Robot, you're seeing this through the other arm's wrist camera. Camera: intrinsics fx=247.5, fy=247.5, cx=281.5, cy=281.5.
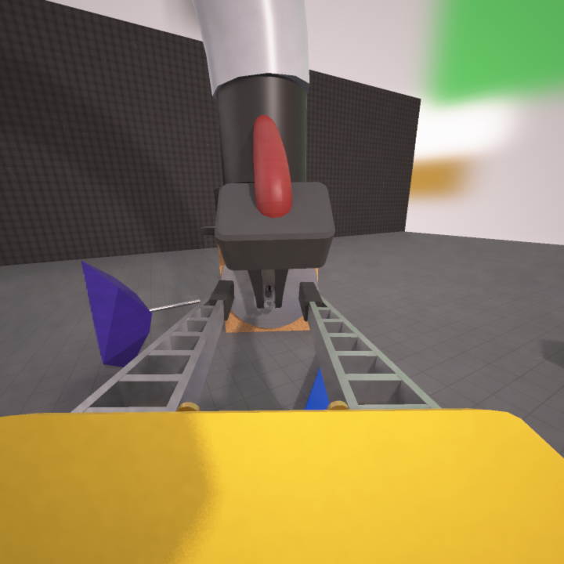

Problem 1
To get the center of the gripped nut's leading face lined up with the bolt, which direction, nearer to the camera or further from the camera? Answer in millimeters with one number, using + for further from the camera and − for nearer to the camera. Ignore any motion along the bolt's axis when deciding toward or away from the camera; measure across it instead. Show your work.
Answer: Leading end at (269,302), bolt at (268,294)
Gap along the axis ≈ 0.2 mm
Pushed straight on, it lands at (269,302)
Its miss has a component of 7.5 px further from the camera
Scale that way ≈ 0.98 px/mm
Offset = 7.5 / 0.98 = 7.7 mm
Final answer: -7.7

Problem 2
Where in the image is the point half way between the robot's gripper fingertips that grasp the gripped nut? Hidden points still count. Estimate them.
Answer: (269,307)

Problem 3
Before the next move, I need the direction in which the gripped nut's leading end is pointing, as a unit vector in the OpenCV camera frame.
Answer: [-0.01, -0.30, 0.96]

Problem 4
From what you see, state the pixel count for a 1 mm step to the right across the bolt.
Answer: 1.1
